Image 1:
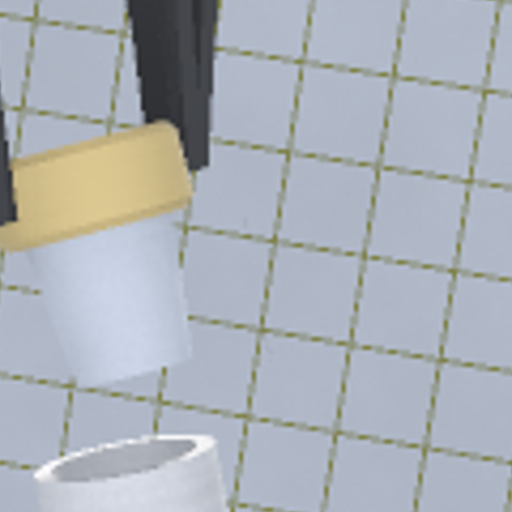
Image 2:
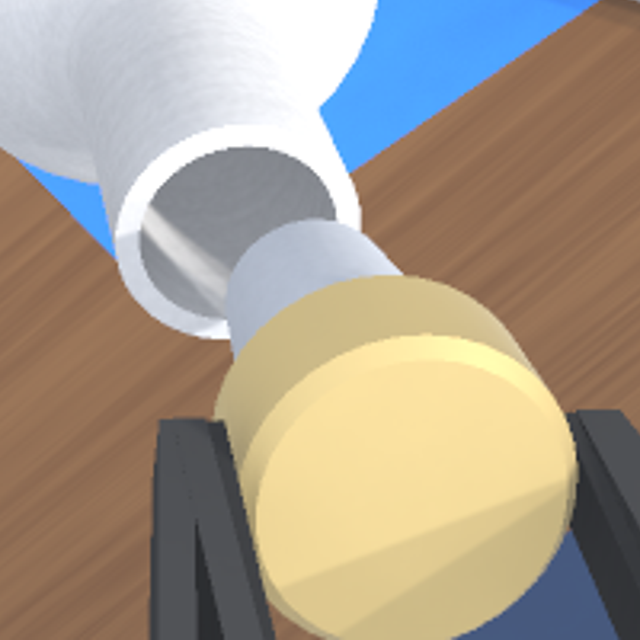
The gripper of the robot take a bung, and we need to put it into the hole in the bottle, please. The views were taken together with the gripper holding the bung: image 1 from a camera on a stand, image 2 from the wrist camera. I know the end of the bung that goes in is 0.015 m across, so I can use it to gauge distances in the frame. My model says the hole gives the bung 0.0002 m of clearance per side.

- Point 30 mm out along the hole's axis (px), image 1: (68, 172)
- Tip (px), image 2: (309, 298)
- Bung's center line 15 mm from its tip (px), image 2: (368, 417)
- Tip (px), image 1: (134, 371)
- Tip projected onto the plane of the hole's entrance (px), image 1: (149, 449)
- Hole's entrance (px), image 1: (124, 458)
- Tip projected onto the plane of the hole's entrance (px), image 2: (283, 232)
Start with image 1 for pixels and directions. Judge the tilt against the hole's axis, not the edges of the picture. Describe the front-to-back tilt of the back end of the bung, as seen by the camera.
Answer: Leaning away from the camera
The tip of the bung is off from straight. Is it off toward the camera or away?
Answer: toward
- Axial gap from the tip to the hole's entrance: 8.3 mm
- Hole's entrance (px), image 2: (238, 234)
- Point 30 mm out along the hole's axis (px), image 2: (337, 519)
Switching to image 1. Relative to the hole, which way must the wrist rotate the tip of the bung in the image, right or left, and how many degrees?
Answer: Left, 4 degrees
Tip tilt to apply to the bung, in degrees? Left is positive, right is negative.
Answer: +4°
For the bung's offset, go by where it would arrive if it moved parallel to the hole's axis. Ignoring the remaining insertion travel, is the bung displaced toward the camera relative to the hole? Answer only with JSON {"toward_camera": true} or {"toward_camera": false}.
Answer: {"toward_camera": false}
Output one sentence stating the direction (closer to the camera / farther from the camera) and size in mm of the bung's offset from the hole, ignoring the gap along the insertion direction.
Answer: The bung is 2.1 mm farther from the camera.
